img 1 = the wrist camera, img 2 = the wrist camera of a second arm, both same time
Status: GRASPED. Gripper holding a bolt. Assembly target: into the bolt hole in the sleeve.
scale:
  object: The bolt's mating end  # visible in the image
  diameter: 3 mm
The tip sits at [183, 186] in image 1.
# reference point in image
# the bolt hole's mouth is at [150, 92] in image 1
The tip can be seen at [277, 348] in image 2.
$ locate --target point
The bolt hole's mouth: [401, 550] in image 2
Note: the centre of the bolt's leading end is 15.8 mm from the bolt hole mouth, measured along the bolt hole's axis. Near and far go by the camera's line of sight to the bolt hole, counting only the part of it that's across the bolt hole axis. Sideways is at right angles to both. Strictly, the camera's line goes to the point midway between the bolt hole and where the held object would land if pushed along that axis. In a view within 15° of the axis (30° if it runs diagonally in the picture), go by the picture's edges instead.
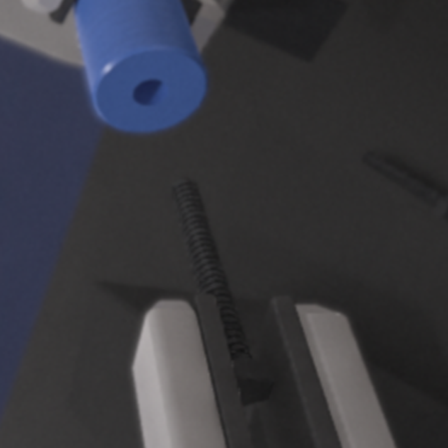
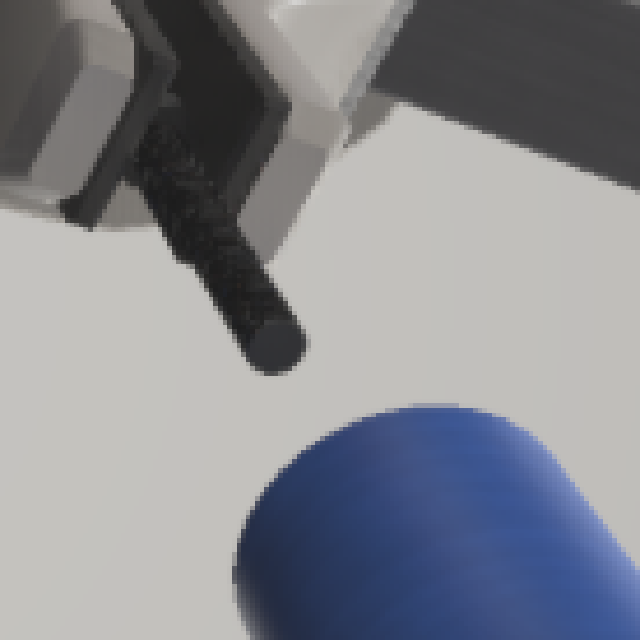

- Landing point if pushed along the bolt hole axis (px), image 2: [392, 542]
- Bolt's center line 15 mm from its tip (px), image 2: [191, 207]
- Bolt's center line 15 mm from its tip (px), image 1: [217, 302]

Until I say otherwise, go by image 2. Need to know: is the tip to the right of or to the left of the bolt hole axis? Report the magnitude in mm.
Left, 0.1 mm
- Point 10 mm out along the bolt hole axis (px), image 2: [324, 421]

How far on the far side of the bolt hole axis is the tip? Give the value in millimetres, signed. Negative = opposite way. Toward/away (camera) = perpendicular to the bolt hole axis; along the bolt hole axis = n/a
-0.5
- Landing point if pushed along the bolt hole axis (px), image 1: [154, 91]
